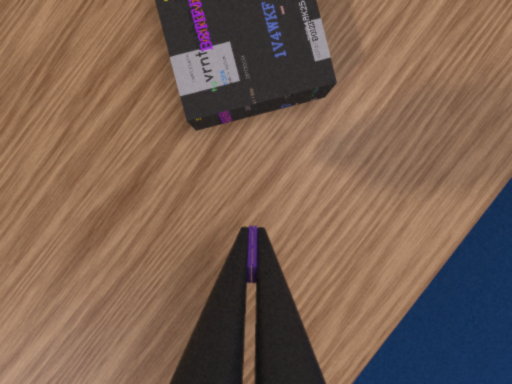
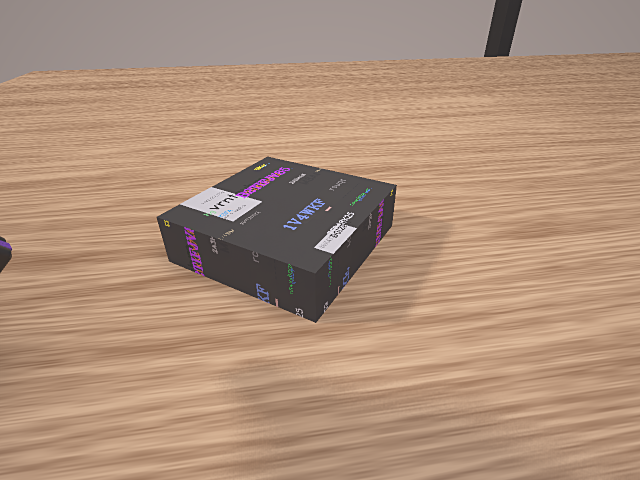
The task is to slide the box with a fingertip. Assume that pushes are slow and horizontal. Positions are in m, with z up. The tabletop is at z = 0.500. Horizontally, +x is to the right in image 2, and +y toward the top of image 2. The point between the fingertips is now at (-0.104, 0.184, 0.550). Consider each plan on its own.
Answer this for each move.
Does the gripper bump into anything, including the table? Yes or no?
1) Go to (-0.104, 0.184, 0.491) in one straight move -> Yes
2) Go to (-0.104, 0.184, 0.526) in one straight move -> No
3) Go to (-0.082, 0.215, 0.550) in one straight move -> No
